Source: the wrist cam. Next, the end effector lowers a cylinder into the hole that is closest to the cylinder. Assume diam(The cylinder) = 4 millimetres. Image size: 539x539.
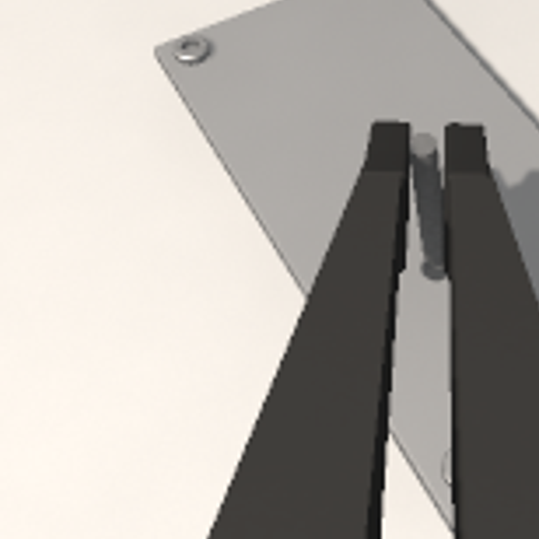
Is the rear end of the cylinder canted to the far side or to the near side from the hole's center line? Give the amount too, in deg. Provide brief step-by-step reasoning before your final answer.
If it were straight, the cylinder would be seen about 33° from end-on
It's seen about 33° from end-on
Its rear end leans 33 - 33 = 0°
Final answer: 0°
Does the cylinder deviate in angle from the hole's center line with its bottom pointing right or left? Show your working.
Bottom at (436, 261)
20 mm back along its center line: (427, 184)
If it were straight, that would be at (440, 184)
The difference has a component of 13.0 px left
At about 7.06 px/mm, that's 13.0 / 7.06 = 1.8 mm
Its rear end leans asin(1.8 / 20) = 5° that way, so its bottom points right
Final answer: right
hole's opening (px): (436, 267)
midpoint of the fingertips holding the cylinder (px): (426, 167)
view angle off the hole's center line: 32°
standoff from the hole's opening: 0.2 mm
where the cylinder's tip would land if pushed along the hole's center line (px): (436, 261)
